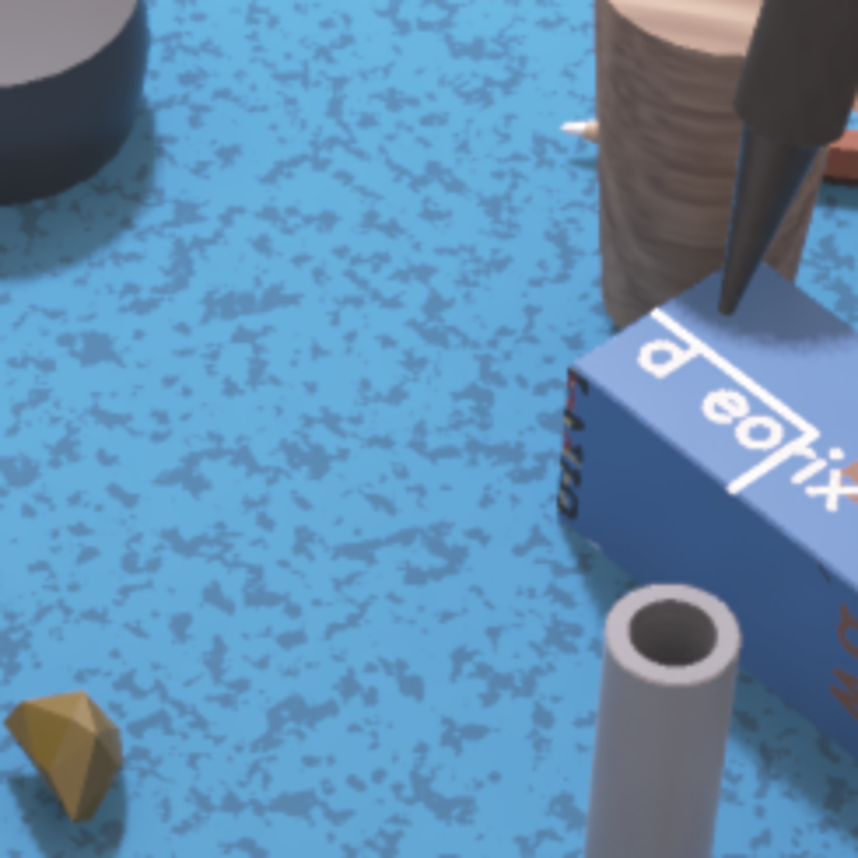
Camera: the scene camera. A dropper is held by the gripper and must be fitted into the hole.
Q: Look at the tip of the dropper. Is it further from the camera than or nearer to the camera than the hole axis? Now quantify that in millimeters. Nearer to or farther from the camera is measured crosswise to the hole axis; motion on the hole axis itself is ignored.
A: Nearer, 1.0 mm
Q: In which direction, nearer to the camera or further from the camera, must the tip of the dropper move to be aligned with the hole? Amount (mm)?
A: Further, 1.0 mm
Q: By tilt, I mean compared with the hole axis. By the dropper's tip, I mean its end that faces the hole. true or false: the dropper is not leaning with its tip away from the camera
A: true
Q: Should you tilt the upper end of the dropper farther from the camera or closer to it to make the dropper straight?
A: closer
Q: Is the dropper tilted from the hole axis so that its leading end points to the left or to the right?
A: Left
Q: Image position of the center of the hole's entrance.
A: (672, 633)
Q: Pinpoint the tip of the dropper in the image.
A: (725, 311)
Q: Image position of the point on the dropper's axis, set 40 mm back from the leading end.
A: (809, 51)
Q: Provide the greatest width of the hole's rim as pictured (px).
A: 90 px
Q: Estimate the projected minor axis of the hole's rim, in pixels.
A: 67 px
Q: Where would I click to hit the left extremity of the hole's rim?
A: (628, 627)
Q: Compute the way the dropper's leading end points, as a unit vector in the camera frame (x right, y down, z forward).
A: [-0.23, 0.83, 0.51]
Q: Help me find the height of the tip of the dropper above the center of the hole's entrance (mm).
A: 65.9 mm
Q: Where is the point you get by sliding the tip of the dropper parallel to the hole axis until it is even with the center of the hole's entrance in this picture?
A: (686, 639)
